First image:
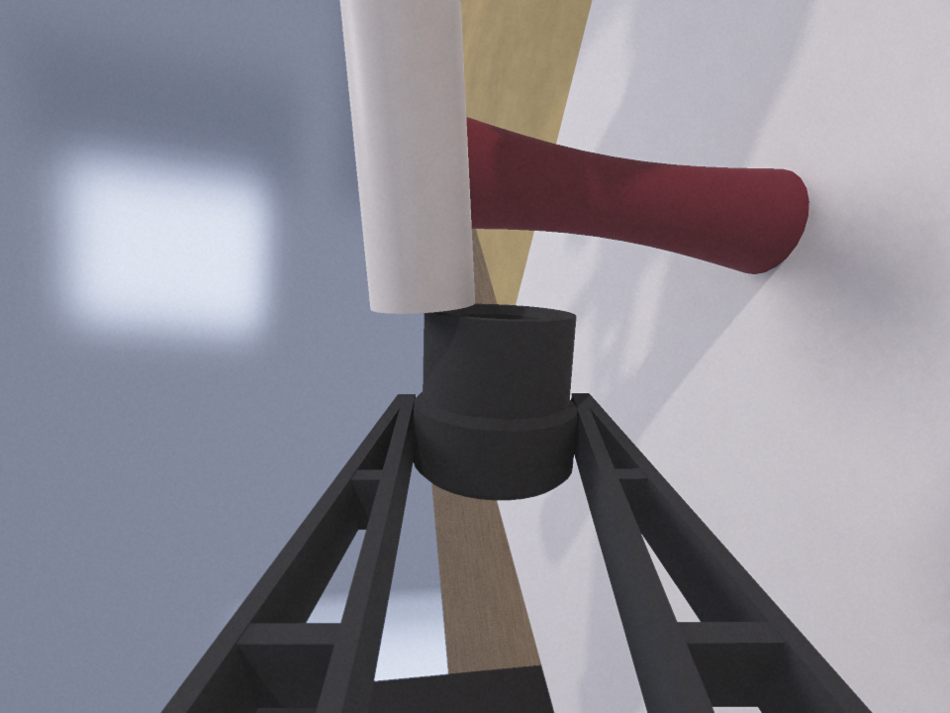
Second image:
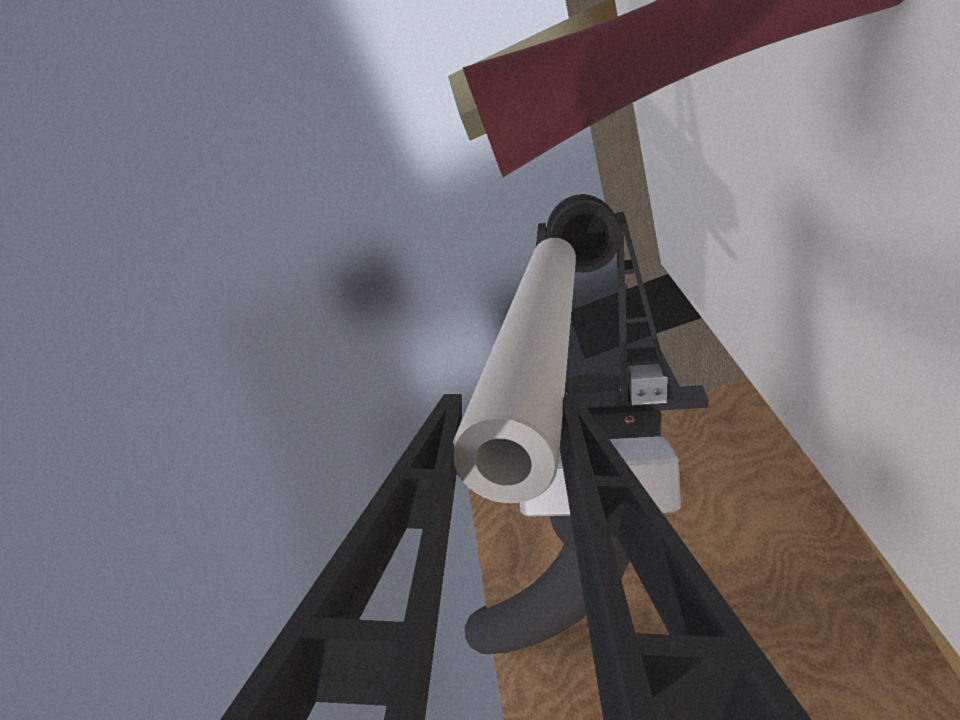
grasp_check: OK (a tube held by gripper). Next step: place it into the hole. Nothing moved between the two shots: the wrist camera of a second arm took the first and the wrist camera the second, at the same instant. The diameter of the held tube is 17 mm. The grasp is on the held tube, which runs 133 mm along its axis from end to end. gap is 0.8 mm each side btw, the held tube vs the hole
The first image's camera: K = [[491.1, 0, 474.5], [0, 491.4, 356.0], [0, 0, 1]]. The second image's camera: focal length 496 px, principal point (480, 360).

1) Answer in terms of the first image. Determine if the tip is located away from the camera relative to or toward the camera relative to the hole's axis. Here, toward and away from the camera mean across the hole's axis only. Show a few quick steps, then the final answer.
Tip at (423, 305), hole at (499, 311)
Gap along the axis ≈ 1.2 mm
Pushed straight in, it lands at (423, 312)
Its miss has a component of 3.8 px toward the camera
Scale that way ≈ 0.66 px/mm
Offset = 3.8 / 0.66 = 5.8 mm
=> Toward
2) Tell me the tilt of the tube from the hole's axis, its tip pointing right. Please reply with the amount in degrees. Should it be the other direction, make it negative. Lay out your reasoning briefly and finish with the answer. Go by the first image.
Tip at (423, 305)
30 mm back along its center line: (408, 104)
If it were straight, that would be at (426, 106)
The difference has a component of 17.4 px left
At about 6.69 px/mm, that's 17.4 / 6.69 = 2.6 mm
Its tail end leans asin(2.6 / 30) = 5° that way, so its tip points right
=> 5
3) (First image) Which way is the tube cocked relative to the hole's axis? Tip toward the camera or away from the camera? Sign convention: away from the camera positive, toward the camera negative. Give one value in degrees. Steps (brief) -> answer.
If it were straight, the tube would be seen about 84° from end-on
It's seen about 82° from end-on
Its tail end leans 84 - 82 = 2° toward the camera, so its tip points away from the camera
=> 2
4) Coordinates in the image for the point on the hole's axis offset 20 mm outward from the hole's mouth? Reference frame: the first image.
(505, 192)
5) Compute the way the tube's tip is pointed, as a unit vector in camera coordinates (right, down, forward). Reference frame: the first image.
[0.05, 0.97, 0.24]
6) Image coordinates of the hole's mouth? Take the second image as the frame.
(585, 238)
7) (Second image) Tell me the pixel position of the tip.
(553, 259)
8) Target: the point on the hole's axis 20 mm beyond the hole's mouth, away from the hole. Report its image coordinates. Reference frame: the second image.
(590, 247)
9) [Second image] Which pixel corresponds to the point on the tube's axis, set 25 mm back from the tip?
(549, 276)
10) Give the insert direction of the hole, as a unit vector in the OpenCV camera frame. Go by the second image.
[0.11, -0.37, 0.92]
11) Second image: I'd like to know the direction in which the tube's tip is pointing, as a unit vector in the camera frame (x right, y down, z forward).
[0.19, -0.42, 0.89]
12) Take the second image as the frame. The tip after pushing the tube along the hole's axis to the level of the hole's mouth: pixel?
(553, 258)
